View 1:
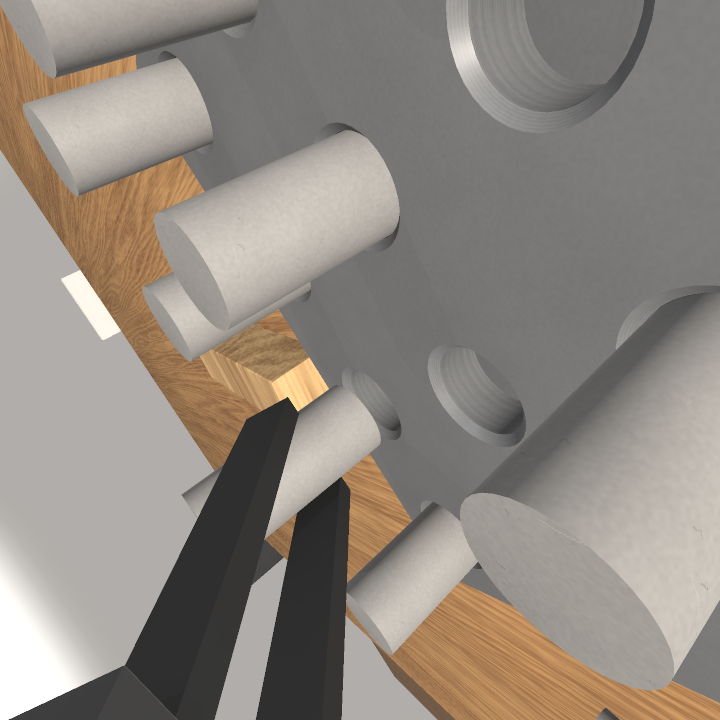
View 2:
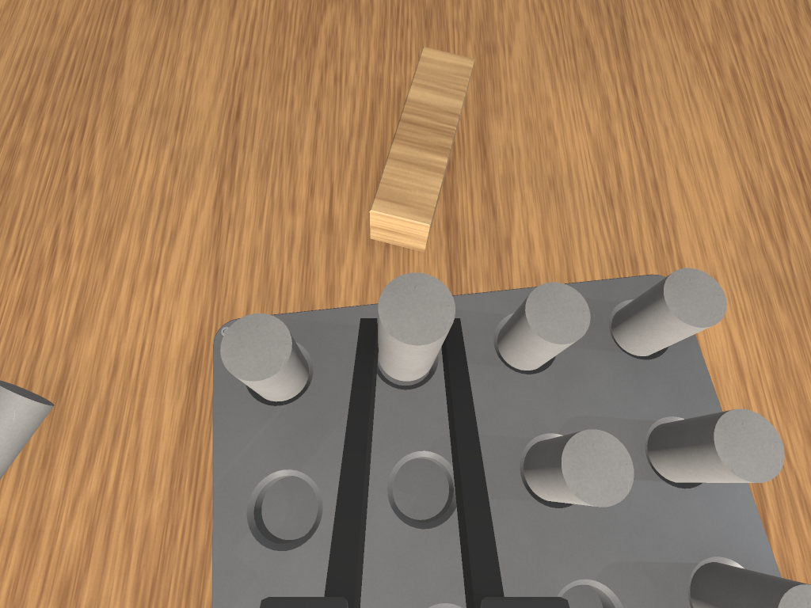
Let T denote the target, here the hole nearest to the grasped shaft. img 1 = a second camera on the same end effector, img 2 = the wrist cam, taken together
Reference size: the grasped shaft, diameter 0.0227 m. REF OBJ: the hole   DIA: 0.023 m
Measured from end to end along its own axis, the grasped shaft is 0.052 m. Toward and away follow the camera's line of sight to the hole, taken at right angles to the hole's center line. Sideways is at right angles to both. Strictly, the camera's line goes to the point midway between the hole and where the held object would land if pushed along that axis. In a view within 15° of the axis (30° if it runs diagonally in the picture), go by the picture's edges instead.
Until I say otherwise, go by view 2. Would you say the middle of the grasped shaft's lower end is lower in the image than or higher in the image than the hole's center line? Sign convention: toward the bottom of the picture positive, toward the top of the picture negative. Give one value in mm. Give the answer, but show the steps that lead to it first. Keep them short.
Tip at x=406, y=352, hole at x=405, y=356
Gap along the axis ≈ 6.4 mm
Pushed straight in, it lands at x=405, y=356
Its miss has a component of 0.2 px toward the bottom of the picture
Scale that way ≈ 2.4 px/mm
Offset = 0.2 / 2.4 = 0.1 mm
Final answer: 0.1
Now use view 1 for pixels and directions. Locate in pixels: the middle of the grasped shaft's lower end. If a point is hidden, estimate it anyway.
x=355, y=416
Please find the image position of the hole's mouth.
x=370, y=404
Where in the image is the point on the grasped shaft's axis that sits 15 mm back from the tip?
x=316, y=445
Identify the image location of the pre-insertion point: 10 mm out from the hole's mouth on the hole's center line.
x=346, y=423
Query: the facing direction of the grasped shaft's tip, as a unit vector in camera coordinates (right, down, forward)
[0.74, -0.52, 0.43]
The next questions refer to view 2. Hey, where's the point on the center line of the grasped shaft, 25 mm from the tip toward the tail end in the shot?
x=410, y=334
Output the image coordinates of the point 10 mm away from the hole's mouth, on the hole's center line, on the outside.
x=407, y=350
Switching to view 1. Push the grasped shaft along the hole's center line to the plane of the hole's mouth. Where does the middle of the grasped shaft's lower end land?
x=370, y=404
